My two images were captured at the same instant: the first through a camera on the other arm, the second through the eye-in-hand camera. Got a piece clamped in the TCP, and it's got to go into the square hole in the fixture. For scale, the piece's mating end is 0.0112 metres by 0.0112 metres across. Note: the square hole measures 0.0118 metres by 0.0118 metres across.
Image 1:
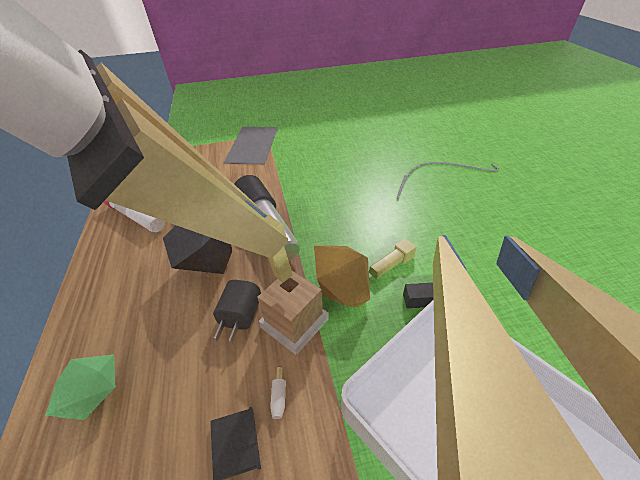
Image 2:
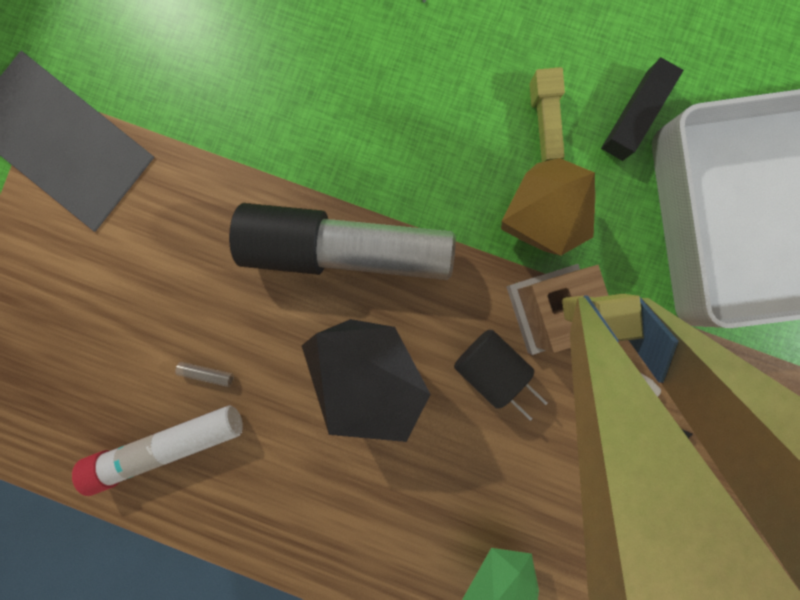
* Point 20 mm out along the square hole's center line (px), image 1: (286, 268)
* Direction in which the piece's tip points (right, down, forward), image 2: [0.07, -0.07, 1.00]

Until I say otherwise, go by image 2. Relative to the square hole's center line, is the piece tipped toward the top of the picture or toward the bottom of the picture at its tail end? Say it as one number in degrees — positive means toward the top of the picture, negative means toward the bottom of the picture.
-5
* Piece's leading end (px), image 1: (283, 274)
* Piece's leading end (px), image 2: (575, 308)

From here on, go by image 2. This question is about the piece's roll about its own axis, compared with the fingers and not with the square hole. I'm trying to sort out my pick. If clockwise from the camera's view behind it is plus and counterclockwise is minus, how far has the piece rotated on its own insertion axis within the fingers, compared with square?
-8°

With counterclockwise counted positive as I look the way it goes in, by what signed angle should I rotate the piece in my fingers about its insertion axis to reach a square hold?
-8°

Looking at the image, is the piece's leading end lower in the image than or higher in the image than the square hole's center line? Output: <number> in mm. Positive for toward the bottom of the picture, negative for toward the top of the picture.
3.8

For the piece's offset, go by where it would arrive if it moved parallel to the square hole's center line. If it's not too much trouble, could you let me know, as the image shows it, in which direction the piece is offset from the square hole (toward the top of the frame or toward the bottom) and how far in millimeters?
Toward the bottom of the frame, 3.8 mm

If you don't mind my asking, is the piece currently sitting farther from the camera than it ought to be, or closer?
farther
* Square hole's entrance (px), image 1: (289, 284)
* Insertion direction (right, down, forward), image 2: [0.03, 0.02, 1.00]
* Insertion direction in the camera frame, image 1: [0.03, 0.71, 0.71]
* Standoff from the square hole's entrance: 16.4 mm
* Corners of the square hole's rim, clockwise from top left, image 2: (546, 293), (568, 287), (575, 308), (553, 315)
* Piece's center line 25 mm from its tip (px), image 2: (593, 312)
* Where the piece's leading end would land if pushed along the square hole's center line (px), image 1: (285, 287)

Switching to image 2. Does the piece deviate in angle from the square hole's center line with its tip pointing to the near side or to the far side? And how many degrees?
3 degrees to the far side

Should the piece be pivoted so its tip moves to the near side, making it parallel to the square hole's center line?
Yes
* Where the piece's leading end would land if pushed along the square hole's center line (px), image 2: (563, 308)
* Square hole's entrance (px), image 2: (561, 301)
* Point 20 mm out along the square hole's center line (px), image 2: (574, 300)

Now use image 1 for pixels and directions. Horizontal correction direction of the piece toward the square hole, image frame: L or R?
R
